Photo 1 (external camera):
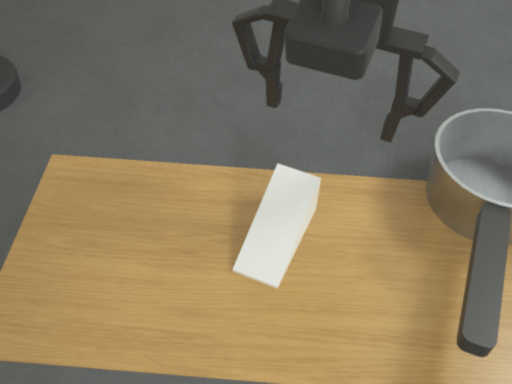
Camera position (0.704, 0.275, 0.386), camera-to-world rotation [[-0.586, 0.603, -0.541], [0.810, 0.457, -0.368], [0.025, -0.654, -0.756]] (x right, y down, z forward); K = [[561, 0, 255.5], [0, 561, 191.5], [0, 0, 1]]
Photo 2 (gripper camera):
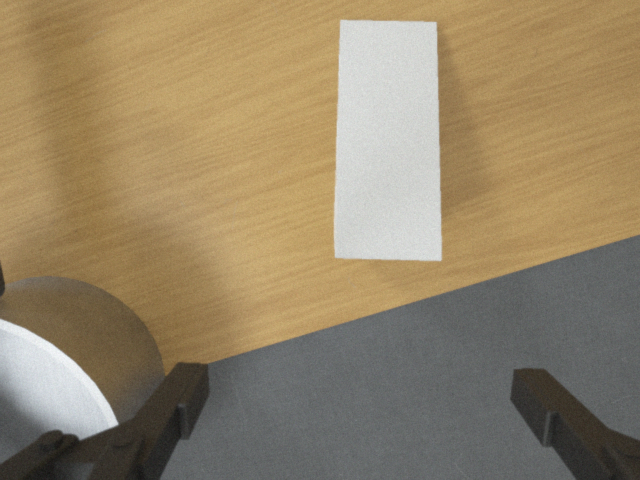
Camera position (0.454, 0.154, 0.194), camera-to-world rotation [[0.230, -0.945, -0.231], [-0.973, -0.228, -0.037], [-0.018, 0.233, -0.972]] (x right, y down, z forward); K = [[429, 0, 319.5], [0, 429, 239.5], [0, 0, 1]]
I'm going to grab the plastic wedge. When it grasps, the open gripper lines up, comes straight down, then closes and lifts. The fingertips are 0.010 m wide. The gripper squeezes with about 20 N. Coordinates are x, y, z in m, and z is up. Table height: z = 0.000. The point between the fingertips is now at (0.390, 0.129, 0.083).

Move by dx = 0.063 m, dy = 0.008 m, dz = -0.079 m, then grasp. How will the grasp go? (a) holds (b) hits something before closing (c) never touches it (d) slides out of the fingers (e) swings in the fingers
a

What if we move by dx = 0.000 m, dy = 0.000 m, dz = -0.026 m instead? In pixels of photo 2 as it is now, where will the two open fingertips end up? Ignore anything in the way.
(229, 336) and (480, 340)
